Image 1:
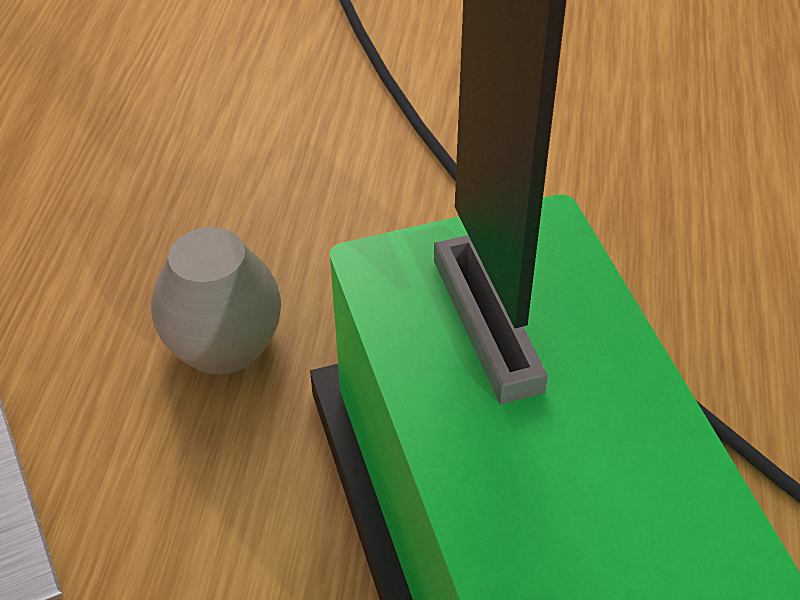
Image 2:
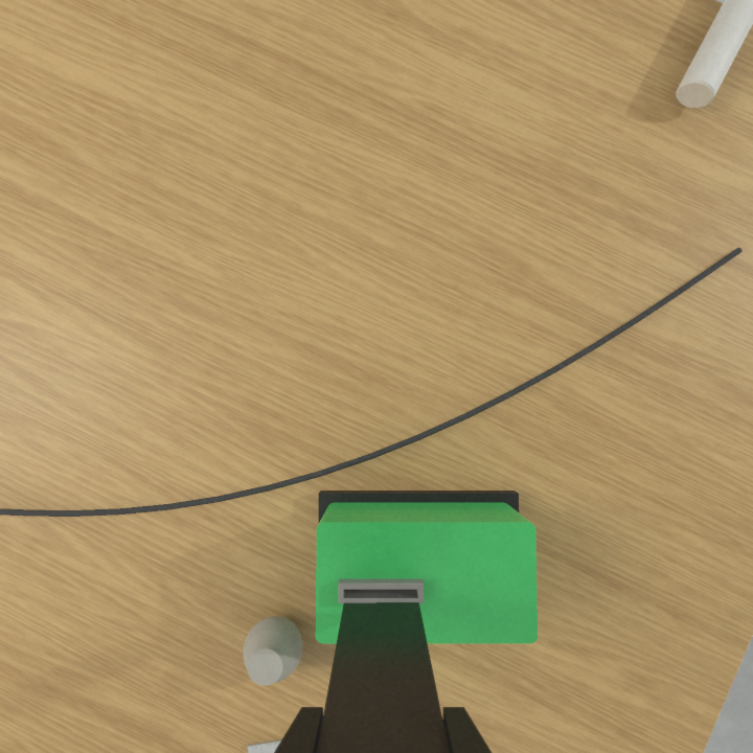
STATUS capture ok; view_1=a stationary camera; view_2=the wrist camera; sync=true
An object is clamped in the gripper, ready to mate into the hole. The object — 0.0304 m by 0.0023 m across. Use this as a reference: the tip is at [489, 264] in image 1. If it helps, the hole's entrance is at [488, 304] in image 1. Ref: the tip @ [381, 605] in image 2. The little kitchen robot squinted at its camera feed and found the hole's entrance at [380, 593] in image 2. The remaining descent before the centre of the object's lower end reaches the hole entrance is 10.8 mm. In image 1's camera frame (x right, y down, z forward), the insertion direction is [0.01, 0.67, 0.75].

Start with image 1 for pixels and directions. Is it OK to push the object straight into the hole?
Yes. It's lined up and straight, so guide it straight in.
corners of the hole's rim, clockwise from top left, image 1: [449, 246], [468, 242], [530, 367], [509, 372]
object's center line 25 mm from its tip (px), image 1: [497, 155]
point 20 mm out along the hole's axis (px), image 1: [494, 224]
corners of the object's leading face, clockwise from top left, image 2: [343, 602], [419, 602], [419, 608], [343, 608]
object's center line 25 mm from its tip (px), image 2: [381, 635]
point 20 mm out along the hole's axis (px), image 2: [380, 614]
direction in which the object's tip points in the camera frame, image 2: [-0.01, 0.06, 1.00]
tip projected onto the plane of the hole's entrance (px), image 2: [381, 594]
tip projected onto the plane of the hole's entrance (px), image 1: [486, 305]

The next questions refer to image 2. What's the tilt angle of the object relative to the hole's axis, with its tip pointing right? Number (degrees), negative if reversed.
0

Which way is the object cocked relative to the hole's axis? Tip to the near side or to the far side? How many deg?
0°
